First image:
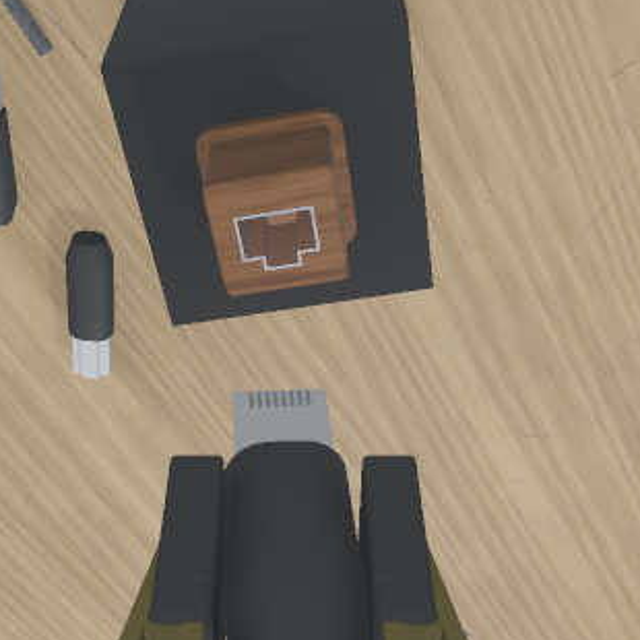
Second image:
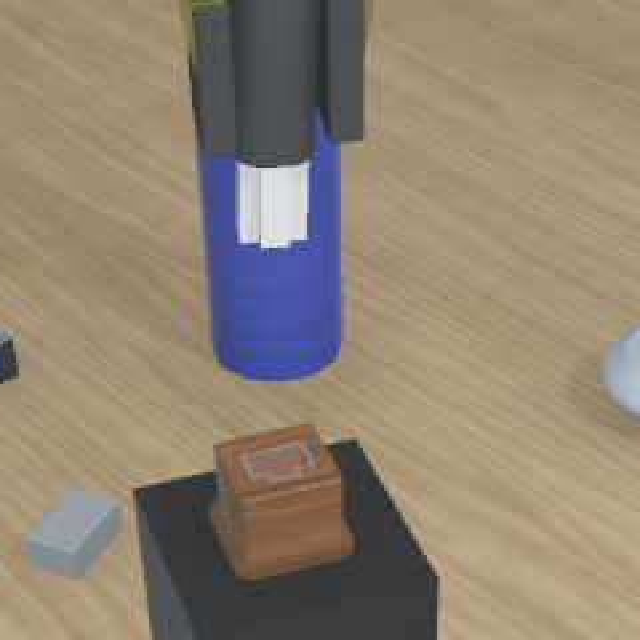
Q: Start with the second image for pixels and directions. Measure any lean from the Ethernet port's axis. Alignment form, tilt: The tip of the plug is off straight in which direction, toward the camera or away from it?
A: The tip is off straight by 2° toward the camera.
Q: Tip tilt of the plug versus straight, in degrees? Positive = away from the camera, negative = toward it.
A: -2°
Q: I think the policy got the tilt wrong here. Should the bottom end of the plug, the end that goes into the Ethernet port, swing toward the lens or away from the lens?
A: away
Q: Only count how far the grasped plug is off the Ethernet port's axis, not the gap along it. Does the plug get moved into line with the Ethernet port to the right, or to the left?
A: left
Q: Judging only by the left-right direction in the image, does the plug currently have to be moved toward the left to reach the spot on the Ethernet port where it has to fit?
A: Yes
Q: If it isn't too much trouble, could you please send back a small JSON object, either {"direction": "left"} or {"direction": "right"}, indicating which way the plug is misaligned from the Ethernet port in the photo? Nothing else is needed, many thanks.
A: {"direction": "right"}
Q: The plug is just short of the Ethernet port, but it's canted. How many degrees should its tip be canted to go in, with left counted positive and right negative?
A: -3°
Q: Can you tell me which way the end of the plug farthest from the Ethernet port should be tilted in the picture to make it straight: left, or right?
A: Left
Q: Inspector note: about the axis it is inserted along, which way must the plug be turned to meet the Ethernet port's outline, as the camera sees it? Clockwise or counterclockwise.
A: counterclockwise
